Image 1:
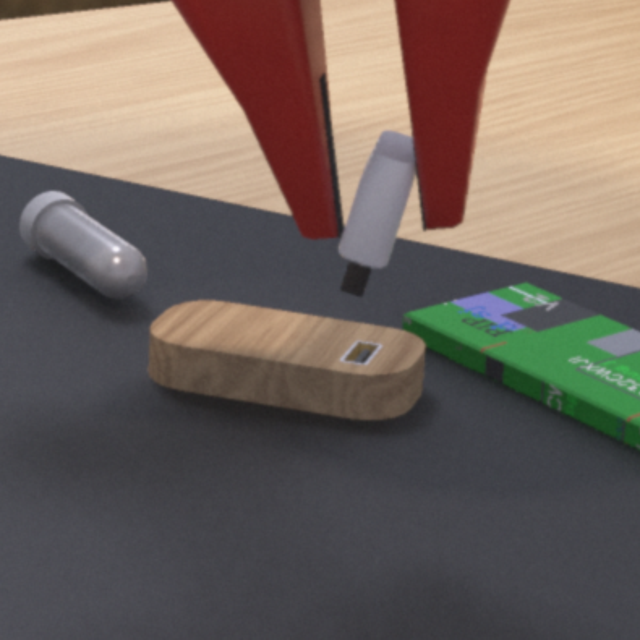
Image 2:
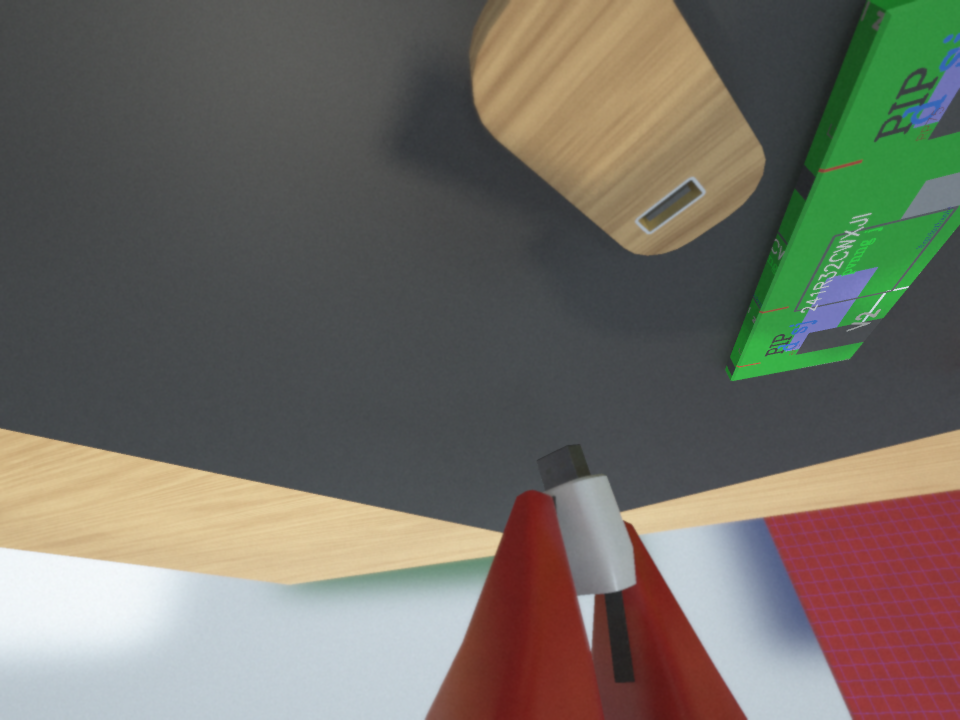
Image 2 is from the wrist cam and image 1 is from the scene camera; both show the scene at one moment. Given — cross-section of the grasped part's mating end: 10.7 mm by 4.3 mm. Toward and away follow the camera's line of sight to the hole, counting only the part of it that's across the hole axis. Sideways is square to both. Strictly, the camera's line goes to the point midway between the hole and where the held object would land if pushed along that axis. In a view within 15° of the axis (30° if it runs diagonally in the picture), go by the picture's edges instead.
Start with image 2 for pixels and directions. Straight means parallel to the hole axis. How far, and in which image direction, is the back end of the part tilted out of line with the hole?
5° to the right
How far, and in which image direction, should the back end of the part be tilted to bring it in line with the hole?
5° to the left
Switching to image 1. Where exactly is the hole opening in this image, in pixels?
(361, 353)
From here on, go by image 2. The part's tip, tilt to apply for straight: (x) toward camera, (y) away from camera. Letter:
y
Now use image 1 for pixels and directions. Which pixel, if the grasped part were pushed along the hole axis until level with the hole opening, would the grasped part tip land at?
(345, 443)
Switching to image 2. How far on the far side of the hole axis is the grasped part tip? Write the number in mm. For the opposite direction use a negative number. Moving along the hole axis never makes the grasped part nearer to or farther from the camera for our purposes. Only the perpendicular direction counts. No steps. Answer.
28.1
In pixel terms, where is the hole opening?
(669, 207)
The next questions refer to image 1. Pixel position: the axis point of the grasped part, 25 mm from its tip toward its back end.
(393, 159)
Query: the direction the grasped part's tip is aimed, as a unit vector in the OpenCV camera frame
[-0.29, 0.91, 0.29]
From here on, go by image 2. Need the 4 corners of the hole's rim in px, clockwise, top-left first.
(637, 220), (691, 178), (703, 193), (649, 232)
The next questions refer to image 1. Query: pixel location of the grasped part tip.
(354, 283)
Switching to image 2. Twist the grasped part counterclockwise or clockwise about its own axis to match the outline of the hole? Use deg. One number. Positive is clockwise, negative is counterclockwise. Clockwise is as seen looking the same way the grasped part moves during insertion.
10
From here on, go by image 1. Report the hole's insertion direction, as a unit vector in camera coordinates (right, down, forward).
[-0.07, 0.97, 0.23]
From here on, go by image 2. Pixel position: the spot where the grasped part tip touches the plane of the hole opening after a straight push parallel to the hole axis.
(537, 341)
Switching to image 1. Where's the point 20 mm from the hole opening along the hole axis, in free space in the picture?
(367, 259)
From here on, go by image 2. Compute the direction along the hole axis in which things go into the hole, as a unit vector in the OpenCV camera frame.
[-0.07, -0.82, 0.57]
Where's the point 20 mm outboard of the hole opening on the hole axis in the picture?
(709, 282)
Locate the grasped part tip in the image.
(557, 452)
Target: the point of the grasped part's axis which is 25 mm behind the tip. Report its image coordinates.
(597, 574)
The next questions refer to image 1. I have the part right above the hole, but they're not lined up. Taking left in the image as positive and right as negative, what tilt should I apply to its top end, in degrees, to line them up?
13°
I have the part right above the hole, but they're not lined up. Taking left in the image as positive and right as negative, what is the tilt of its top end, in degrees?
-13°
